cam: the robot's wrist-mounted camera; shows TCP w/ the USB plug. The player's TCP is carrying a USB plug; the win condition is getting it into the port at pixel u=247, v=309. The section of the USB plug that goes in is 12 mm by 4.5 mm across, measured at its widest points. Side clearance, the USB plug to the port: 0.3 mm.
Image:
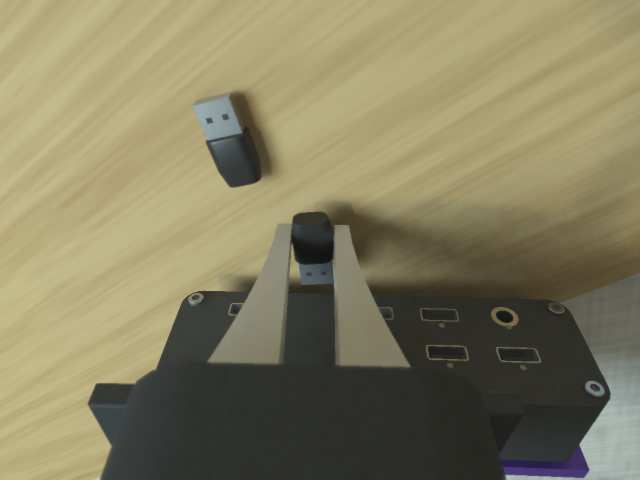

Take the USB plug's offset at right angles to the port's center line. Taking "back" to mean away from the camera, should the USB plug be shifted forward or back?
forward

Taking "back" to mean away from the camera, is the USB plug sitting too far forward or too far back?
too far back

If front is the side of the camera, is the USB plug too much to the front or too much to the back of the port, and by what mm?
Too much to the back, 4.2 mm.

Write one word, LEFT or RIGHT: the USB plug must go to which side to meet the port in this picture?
LEFT

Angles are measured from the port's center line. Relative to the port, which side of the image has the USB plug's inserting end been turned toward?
Right

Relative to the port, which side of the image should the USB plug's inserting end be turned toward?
Left
